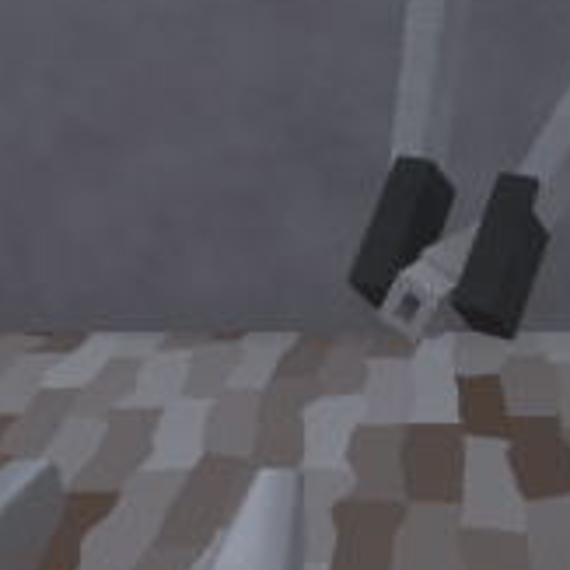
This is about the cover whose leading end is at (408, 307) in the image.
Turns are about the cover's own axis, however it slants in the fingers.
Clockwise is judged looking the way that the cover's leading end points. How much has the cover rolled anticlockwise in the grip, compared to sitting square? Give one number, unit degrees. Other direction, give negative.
24

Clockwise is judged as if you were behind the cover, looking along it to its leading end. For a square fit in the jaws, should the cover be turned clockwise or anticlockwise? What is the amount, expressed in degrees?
clockwise, 24°

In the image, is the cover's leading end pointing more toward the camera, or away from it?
toward
